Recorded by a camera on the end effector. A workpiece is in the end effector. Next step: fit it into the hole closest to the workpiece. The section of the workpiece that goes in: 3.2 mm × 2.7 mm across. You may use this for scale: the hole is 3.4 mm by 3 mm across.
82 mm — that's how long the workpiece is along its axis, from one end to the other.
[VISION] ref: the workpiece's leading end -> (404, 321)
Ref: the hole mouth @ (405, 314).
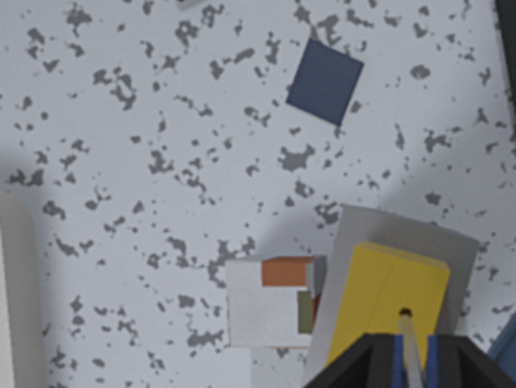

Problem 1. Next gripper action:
Tilt the workpiece's rear end 3 deg left, pivoting on its leading end. Turn it 14 deg clockwise, as seen from its rear end. Then push it straight in.
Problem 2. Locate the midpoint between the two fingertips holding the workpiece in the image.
(415, 355)
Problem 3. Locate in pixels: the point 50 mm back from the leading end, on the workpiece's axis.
(413, 383)
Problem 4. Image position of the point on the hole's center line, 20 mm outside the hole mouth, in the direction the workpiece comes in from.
(403, 329)
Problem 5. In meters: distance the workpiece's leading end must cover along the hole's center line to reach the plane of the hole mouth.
Hard to tell when looking along the axis: probably 0.0080 to 0.0240 m. A look from the side would help.
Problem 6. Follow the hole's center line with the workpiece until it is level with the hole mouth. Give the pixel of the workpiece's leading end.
(405, 314)
